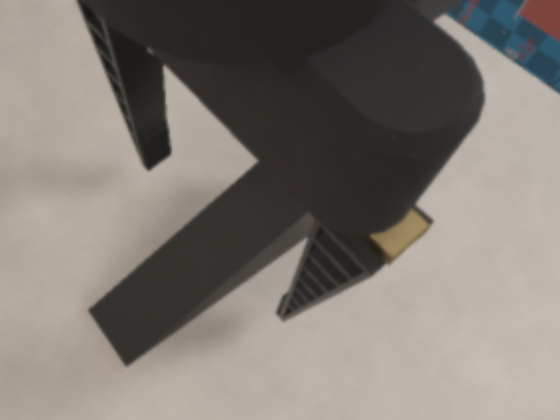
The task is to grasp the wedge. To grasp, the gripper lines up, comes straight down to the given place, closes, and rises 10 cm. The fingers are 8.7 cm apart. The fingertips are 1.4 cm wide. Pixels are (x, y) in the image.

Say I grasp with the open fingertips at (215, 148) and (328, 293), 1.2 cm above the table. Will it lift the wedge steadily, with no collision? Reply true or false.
true
